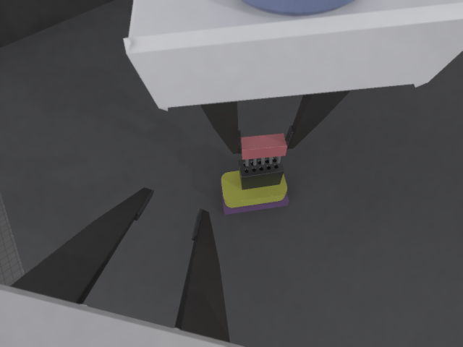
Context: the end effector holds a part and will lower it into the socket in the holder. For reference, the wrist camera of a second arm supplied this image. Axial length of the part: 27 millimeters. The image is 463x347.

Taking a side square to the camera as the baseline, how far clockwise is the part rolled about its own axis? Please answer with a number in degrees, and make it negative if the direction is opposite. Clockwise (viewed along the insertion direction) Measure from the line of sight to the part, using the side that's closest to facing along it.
-10
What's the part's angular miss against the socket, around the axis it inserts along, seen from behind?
4 degrees clockwise
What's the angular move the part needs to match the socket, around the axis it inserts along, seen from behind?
4 degrees counterclockwise
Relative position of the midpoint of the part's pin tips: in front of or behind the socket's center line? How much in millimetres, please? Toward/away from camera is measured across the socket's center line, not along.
in front, 1.6 mm
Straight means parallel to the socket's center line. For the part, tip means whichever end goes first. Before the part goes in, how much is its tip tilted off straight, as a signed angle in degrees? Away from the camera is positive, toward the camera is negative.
-9°
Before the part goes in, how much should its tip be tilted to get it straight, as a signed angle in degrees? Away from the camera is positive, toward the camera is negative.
+9°
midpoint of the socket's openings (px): (260, 165)
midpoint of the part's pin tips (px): (262, 160)
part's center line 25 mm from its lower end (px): (263, 143)
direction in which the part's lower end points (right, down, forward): [0.08, 0.61, 0.79]
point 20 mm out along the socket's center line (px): (261, 155)
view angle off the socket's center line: 31°
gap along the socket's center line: 12.4 mm
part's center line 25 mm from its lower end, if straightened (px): (263, 146)
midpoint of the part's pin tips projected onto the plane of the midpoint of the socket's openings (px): (261, 166)
